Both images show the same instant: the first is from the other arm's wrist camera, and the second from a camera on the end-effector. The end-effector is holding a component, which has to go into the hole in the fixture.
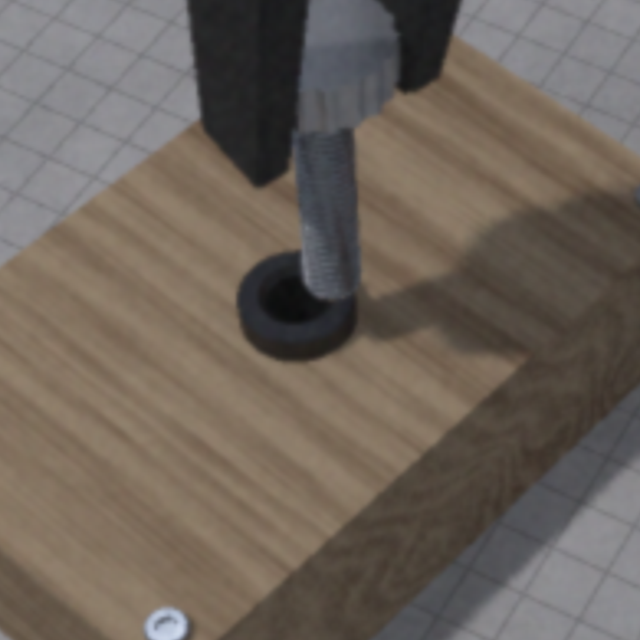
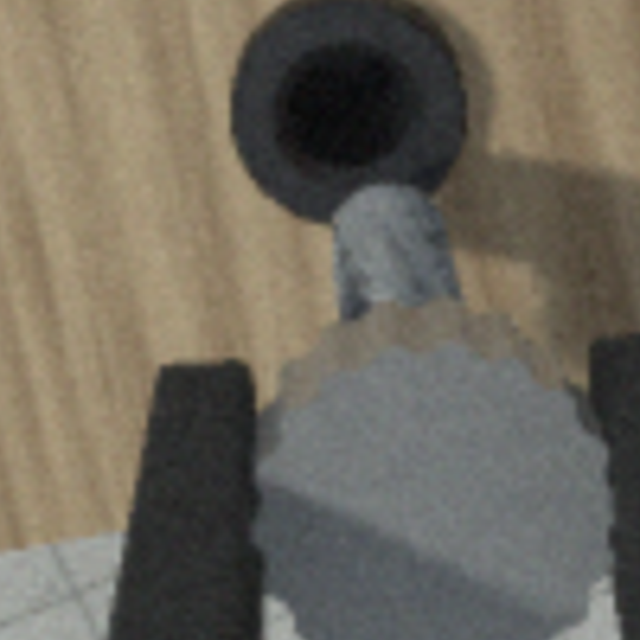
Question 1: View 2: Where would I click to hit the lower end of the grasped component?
(388, 236)
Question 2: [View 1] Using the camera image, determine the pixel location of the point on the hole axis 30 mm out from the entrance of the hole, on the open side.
(278, 149)
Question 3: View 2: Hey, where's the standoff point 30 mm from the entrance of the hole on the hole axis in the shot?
(354, 258)
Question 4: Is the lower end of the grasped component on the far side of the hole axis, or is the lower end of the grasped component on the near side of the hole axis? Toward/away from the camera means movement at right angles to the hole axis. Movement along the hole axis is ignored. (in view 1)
Near side
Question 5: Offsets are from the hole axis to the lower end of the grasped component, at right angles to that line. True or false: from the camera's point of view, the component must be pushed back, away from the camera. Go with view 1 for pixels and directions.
True
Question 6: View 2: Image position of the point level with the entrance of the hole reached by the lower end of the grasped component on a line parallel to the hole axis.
(385, 200)
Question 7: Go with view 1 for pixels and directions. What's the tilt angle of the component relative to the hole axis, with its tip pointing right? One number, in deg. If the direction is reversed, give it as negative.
-1
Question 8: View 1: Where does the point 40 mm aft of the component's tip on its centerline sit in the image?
(319, 66)
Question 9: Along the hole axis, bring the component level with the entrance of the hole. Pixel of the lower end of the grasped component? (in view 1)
(336, 313)
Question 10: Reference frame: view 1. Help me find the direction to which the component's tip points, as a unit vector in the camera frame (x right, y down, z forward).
[-0.07, 0.58, 0.81]
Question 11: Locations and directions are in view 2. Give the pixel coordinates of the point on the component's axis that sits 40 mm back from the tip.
(427, 477)
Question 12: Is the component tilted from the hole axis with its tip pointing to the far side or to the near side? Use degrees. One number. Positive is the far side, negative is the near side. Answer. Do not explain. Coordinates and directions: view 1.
-1
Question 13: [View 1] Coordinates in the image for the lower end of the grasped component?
(333, 279)
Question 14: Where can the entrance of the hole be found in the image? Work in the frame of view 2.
(348, 116)
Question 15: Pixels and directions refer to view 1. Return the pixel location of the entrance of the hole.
(296, 294)
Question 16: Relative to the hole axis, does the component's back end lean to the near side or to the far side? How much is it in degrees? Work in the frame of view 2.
0°
